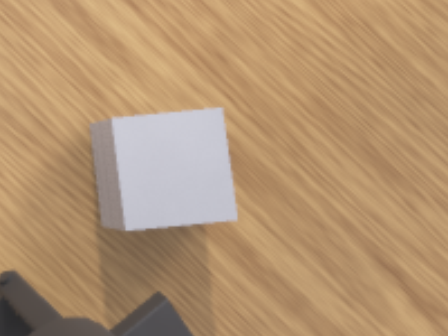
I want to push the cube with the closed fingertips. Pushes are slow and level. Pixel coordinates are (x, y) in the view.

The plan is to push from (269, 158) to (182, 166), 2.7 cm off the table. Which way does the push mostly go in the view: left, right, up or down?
left

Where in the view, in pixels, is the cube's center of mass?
(159, 169)

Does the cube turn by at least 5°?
No
